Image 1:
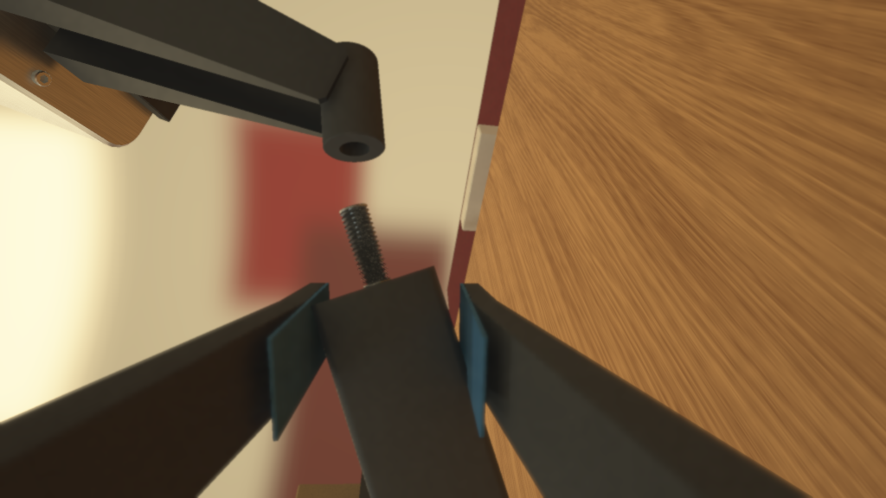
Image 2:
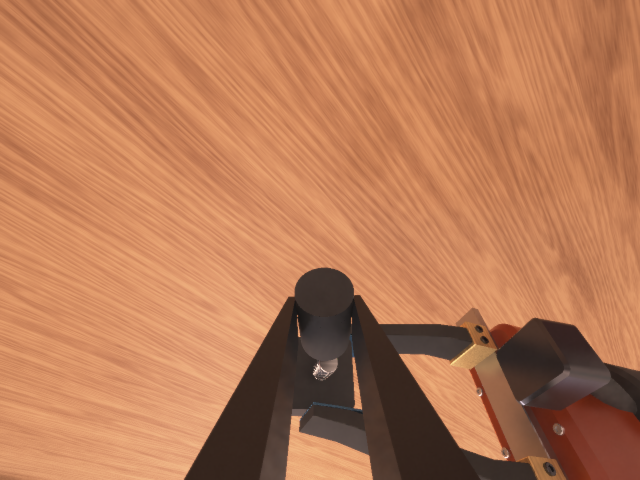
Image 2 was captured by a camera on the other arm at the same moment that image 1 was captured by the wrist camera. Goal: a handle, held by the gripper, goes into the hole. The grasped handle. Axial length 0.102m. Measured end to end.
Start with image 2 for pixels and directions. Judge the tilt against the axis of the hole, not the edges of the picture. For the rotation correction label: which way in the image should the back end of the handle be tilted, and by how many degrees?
Right, 9°
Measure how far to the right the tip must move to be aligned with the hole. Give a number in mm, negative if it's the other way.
-1.3
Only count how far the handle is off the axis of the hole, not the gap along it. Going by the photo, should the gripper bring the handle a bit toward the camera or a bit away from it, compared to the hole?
A bit away from the camera, 1.3 mm.
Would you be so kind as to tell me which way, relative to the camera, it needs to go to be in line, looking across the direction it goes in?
Away from the camera
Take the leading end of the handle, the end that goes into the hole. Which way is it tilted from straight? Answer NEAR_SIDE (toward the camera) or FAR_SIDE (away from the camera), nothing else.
NEAR_SIDE
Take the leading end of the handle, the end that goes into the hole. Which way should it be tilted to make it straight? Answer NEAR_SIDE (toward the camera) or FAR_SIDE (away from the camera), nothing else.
FAR_SIDE
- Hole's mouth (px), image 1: (354, 149)
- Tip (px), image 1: (353, 207)
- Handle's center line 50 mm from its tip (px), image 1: (410, 387)
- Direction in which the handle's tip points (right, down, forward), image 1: [-0.31, -0.95, 0.04]
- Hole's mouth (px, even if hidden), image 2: (325, 337)
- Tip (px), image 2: (328, 362)
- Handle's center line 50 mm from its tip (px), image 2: (314, 380)
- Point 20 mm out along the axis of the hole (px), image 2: (325, 361)
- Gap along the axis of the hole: 17.9 mm
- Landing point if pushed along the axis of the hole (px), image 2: (328, 340)
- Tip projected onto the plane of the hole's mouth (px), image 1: (349, 147)
